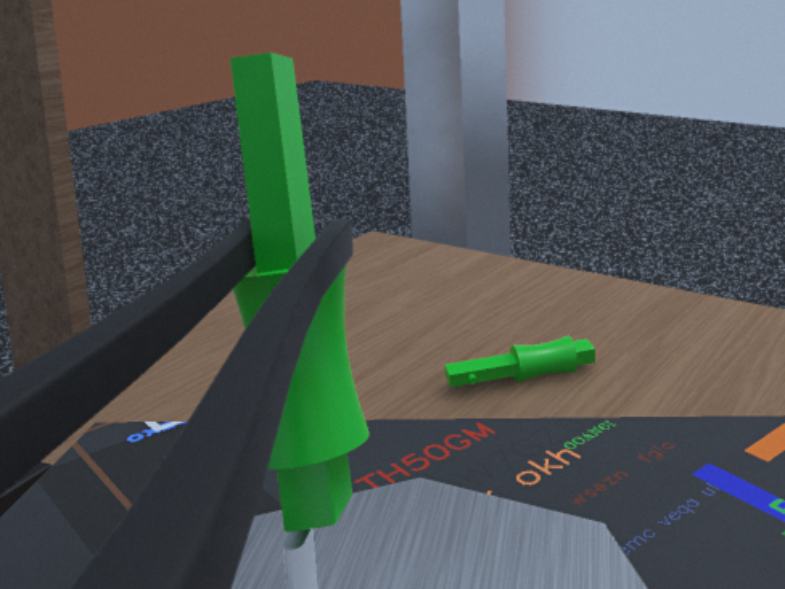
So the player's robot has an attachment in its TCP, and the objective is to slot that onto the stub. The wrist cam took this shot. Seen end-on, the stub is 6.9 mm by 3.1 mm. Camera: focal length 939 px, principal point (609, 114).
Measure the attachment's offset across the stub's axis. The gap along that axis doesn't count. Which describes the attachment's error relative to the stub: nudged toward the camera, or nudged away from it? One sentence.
It's nudged away from the camera.
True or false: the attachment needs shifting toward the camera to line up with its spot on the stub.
True
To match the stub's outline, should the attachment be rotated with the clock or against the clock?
with
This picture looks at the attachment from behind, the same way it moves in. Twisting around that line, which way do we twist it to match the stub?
Clockwise.
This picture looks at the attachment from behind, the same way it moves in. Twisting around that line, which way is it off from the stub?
Counterclockwise.
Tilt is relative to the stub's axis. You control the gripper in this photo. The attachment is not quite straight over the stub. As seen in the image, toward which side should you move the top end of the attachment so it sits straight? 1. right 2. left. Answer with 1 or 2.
1
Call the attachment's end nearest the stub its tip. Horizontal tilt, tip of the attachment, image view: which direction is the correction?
Left
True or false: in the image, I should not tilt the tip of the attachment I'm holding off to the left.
False
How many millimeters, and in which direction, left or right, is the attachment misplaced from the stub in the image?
3.3 mm, right
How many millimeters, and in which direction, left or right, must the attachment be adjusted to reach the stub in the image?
3.3 mm, left
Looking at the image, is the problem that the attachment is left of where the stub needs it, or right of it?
It's right of it.
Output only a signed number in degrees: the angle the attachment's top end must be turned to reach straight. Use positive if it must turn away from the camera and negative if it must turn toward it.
-14
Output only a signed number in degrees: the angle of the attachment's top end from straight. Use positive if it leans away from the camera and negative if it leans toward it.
14
